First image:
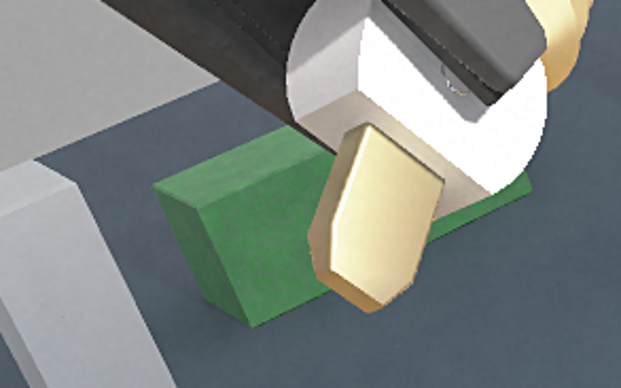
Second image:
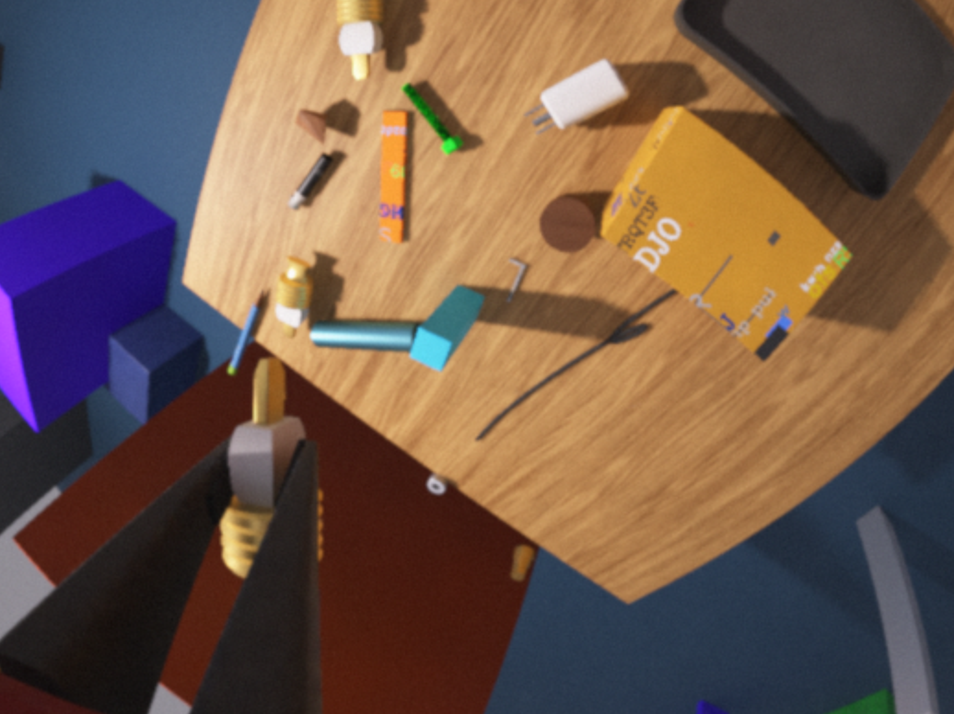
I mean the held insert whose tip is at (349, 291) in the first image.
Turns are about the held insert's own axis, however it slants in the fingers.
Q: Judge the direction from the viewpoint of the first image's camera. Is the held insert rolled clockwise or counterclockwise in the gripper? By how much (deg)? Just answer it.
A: clockwise, 9.9°

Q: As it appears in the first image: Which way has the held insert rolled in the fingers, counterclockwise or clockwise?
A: clockwise

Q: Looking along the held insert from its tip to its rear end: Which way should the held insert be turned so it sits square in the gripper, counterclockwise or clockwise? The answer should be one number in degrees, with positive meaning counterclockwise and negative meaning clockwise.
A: 9.9

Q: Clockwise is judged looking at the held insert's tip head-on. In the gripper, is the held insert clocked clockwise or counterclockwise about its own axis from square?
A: clockwise
